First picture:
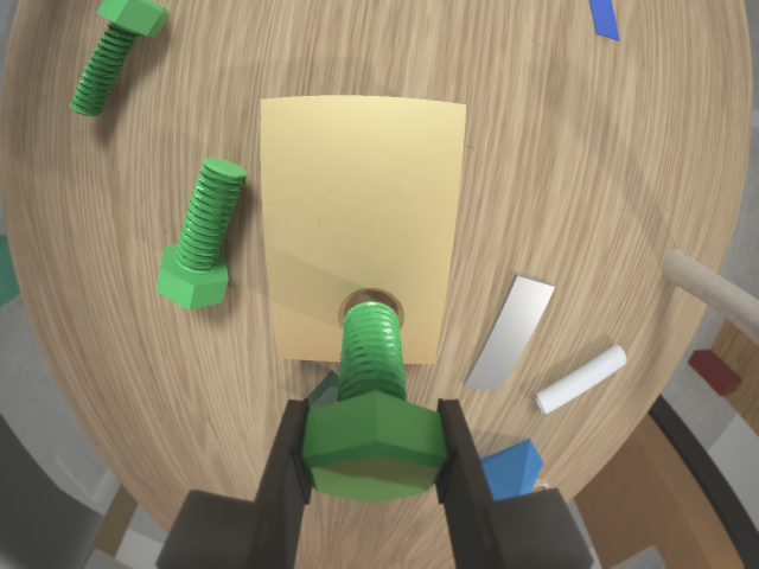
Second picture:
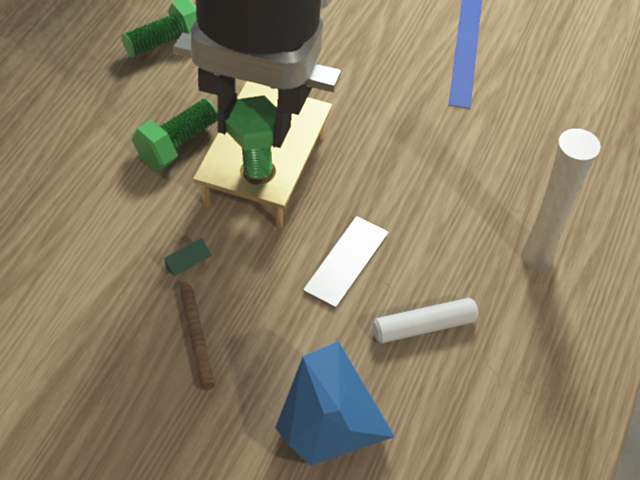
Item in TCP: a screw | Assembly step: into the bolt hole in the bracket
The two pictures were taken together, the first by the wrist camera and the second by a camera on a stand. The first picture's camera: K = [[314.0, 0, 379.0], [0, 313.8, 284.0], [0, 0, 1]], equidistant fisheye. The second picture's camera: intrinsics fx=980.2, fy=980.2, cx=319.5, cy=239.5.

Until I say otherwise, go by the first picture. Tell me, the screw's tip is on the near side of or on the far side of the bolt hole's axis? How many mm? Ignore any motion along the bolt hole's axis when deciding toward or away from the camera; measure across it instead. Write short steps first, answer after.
The first picture: tip at (371, 322), bolt hole at (371, 318)
The second picture: tip at (258, 167), bolt hole at (258, 171)
Let g be the gap along the axis, d the offset away from the first picture's camera, and s the offset to the right in the first picture
s ≈ 0.0 mm
In the first picture it looks 1.6 mm out along the axis: 0.51 g + 0.86 d = 1.6
In the second picture it looks 2.3 mm out along the axis: 0.65 g - 0.72 d - 0.27 s = 2.3
Solving: g = 3.4 mm, d = -0.1 mm
Answer: Near side, 0.1 mm

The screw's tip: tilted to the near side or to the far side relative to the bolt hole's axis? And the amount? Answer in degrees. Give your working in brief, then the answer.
Tip at (371, 322)
50 mm back along its center line: (373, 448)
If it were straight, that would be at (370, 433)
The difference has a component of 15.9 px to the far side
At about 2.4 px/mm, that's 15.9 / 2.4 = 6.6 mm
Its back end leans asin(6.6 / 50) = 8° that way, so its tip points to the near side
Answer: Near side, 8°

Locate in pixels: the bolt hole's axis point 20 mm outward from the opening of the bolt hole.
(370, 350)

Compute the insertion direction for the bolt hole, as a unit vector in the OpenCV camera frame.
[-0.02, -0.42, 0.91]

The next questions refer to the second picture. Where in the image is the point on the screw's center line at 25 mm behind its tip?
(256, 146)

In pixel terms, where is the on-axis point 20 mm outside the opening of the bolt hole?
(257, 151)

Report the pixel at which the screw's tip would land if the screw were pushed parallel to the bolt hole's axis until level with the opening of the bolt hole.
(258, 170)

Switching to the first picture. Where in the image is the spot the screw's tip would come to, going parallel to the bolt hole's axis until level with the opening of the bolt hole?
(371, 317)

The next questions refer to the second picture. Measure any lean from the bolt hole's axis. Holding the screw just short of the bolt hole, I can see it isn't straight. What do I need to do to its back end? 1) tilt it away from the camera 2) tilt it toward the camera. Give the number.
1
